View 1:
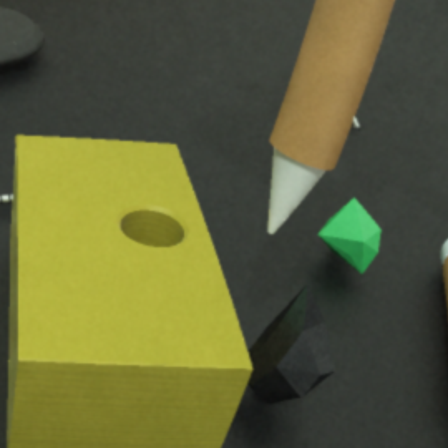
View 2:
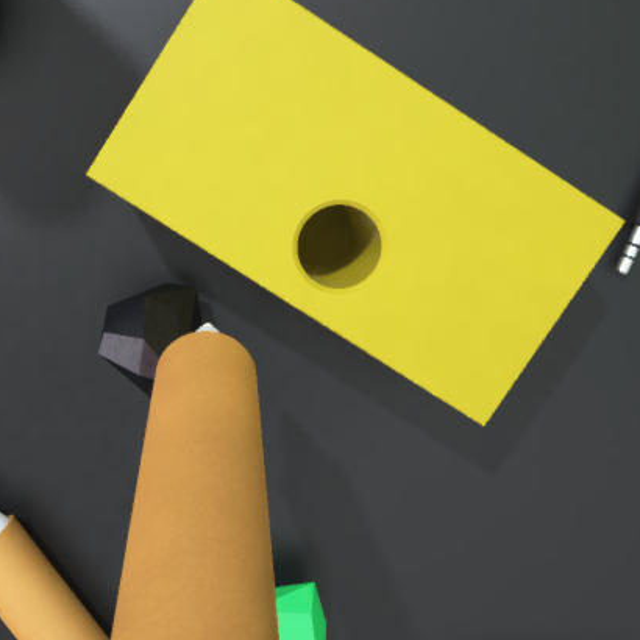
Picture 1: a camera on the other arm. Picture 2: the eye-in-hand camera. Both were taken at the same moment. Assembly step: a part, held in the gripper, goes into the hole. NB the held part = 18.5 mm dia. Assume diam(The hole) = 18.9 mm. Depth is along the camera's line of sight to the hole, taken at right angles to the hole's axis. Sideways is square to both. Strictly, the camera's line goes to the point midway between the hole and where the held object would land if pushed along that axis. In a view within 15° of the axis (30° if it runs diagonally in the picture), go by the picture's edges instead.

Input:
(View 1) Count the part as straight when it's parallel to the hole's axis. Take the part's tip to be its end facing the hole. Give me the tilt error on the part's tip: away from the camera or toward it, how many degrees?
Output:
Toward the camera, 9°
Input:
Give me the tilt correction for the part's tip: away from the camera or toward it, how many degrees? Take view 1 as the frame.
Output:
Away from the camera, 9°
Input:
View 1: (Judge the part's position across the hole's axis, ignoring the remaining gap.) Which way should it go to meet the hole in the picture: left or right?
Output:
Left
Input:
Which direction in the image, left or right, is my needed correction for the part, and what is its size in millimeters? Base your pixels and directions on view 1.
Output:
Left, 32.6 mm
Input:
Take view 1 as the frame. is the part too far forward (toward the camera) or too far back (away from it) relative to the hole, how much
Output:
too far forward, 5.2 mm
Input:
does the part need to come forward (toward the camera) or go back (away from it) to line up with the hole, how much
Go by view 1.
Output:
back, 5.2 mm
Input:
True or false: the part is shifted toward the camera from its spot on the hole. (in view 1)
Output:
True
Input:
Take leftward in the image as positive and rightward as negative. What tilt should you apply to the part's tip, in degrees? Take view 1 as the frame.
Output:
-7°
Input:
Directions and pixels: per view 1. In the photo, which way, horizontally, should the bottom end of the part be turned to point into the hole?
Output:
Right
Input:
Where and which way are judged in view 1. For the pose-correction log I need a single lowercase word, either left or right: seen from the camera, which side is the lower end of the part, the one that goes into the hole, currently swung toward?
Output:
left
